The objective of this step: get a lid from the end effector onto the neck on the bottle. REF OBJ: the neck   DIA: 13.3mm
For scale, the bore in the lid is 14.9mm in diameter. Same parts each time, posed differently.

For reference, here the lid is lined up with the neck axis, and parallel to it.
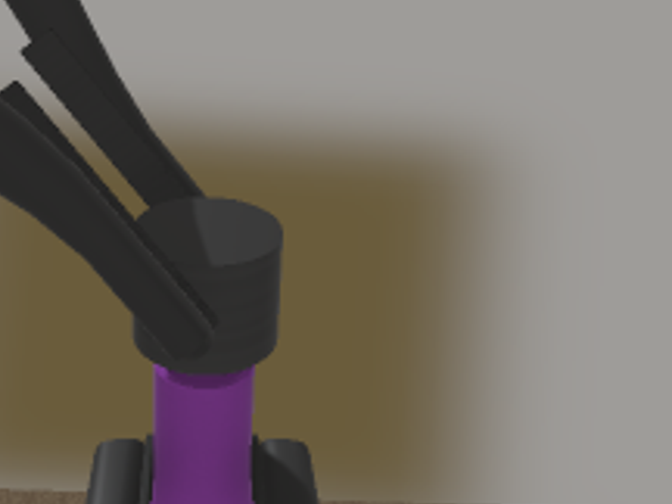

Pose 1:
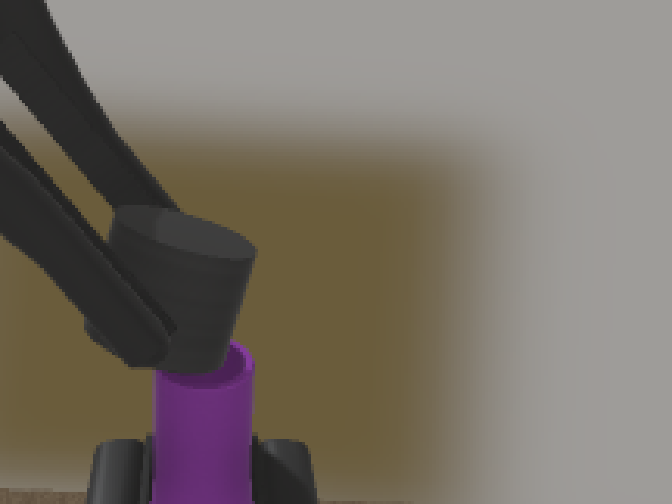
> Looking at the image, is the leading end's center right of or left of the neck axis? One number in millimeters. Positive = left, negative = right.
7

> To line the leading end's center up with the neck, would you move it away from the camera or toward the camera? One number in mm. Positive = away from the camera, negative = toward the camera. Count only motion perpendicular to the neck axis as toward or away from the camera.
1
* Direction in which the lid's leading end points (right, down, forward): [-0.27, 0.95, 0.14]
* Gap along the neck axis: 4 mm

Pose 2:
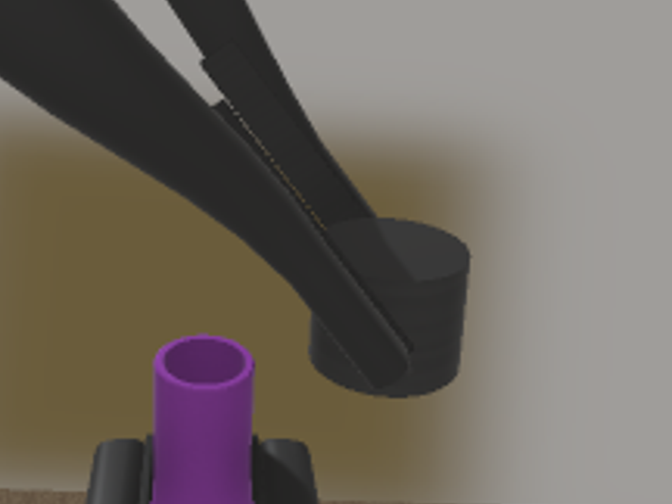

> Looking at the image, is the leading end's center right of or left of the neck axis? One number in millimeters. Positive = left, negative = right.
-23

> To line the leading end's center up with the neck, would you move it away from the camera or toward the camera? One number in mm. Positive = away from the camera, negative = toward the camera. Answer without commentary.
2
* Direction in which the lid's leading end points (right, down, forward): [-0.02, 0.95, 0.30]
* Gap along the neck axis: 4 mm

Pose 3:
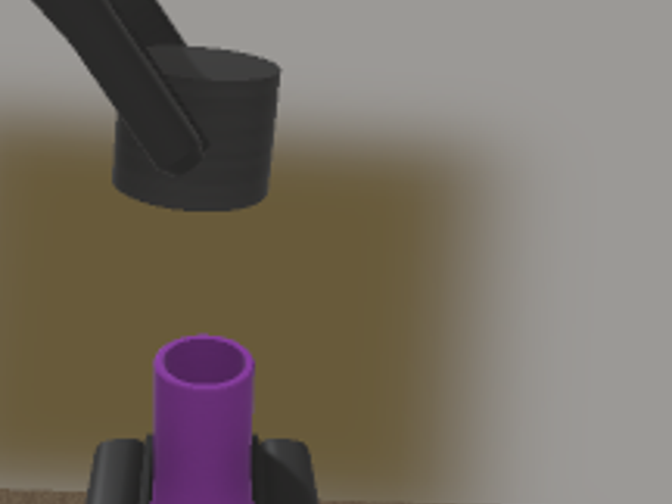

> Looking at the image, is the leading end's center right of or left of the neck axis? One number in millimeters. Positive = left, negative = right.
2

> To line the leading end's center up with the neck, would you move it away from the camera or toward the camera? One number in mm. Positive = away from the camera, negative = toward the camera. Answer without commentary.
3
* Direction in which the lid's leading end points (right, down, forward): [-0.09, 0.97, 0.24]
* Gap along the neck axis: 27 mm

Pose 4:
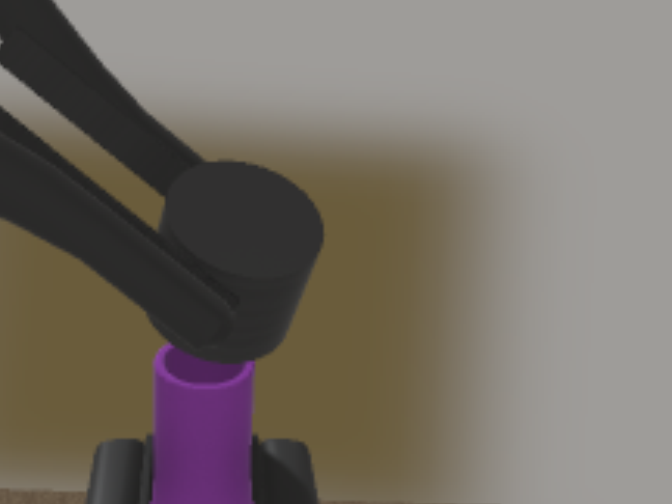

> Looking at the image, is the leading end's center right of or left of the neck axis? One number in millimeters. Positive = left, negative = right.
-1

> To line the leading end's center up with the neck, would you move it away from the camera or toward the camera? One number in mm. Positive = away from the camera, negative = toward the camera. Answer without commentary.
5
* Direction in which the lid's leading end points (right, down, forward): [-0.21, 0.76, 0.62]
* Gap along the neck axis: 12 mm
